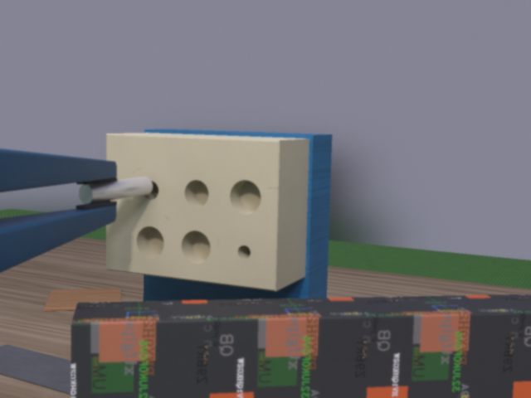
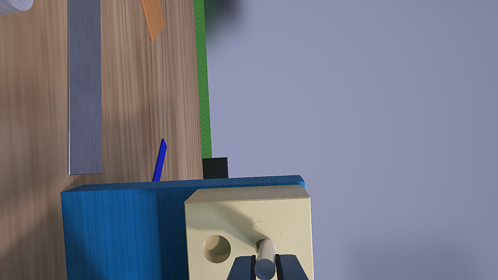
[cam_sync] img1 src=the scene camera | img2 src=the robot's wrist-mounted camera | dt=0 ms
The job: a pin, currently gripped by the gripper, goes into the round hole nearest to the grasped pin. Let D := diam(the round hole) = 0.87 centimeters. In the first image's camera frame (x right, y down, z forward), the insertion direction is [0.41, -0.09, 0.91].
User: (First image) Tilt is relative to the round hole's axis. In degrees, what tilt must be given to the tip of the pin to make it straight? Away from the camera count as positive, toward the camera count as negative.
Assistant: +9°

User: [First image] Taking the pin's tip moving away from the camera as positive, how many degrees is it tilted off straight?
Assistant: -9°

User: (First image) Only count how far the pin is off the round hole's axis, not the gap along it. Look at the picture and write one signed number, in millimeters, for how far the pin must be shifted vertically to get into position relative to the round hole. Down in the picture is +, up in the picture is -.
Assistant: +2.4 mm

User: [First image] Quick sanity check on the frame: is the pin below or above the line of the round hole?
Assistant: Above

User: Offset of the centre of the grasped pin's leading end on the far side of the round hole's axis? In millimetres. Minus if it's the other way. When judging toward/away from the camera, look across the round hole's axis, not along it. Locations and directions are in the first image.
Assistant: 0.4
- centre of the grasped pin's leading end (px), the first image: [145, 185]
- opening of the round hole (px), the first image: [150, 190]
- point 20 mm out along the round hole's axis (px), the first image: [124, 193]
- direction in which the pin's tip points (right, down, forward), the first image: [0.55, -0.11, 0.83]
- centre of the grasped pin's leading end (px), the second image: [267, 247]
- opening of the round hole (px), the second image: [263, 247]
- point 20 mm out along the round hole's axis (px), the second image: [263, 264]
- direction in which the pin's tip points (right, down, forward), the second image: [0.09, 0.11, 0.99]
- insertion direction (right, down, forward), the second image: [0.05, -0.04, 1.00]
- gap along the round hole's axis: 2.8 mm
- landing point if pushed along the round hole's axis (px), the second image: [267, 245]
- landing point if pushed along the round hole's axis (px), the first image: [149, 185]
